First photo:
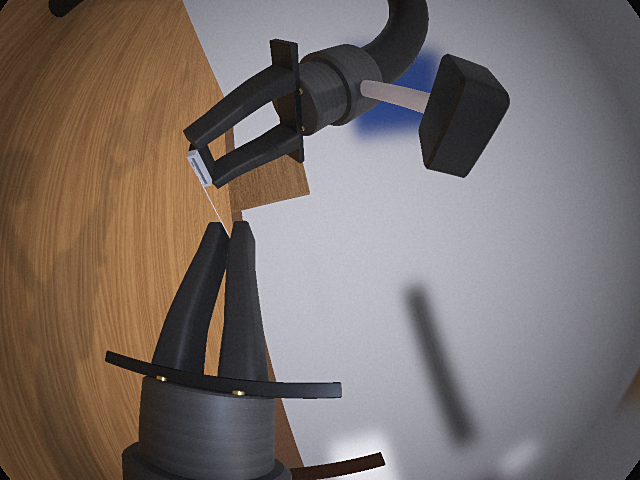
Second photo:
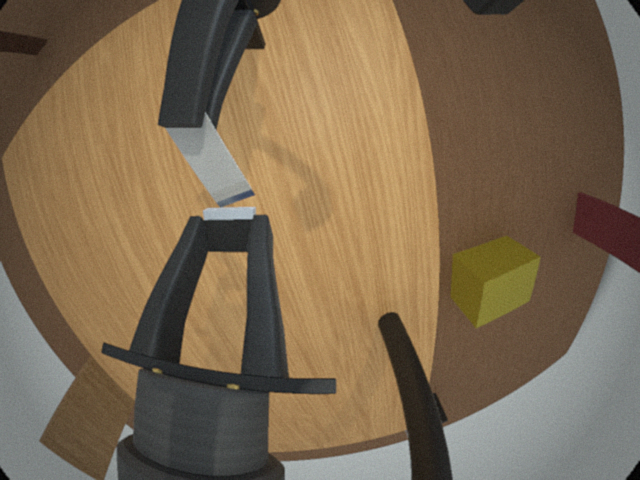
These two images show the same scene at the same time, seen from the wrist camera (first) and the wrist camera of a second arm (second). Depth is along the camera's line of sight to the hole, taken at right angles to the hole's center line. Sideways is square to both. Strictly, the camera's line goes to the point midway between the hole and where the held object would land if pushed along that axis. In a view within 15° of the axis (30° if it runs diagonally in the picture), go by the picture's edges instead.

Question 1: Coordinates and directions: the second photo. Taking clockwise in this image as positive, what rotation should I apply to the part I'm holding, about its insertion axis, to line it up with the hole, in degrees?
-8°
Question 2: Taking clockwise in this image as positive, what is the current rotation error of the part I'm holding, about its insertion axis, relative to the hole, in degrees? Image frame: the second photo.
+8°
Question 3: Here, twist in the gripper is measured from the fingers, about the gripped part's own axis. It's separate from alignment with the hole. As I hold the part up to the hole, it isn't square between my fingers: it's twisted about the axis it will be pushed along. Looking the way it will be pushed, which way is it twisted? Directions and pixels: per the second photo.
Clockwise
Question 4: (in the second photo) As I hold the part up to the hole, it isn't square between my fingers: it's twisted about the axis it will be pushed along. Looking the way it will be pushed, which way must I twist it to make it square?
Counterclockwise
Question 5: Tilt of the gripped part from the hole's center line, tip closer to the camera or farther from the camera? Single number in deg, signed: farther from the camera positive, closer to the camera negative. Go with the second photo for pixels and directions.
16
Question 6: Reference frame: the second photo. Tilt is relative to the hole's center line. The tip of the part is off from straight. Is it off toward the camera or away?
away
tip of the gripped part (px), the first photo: (195, 171)
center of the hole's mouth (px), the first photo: (199, 172)
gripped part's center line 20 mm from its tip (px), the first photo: (208, 197)
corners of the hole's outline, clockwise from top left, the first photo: (190, 158), (193, 158), (207, 184), (205, 184)
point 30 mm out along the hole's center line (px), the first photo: (193, 211)
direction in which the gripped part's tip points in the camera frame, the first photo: [-0.53, -0.85, 0.04]
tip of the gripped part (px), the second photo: (237, 201)
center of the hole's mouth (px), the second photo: (228, 208)
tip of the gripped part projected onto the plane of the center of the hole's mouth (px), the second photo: (237, 208)
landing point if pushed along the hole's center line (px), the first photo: (196, 166)
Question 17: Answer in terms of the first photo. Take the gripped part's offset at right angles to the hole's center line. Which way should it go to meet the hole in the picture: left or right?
Right
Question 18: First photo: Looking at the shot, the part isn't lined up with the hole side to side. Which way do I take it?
Right
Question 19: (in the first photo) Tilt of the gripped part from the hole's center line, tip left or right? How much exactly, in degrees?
31° left
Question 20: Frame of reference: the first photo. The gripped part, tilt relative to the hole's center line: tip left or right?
left
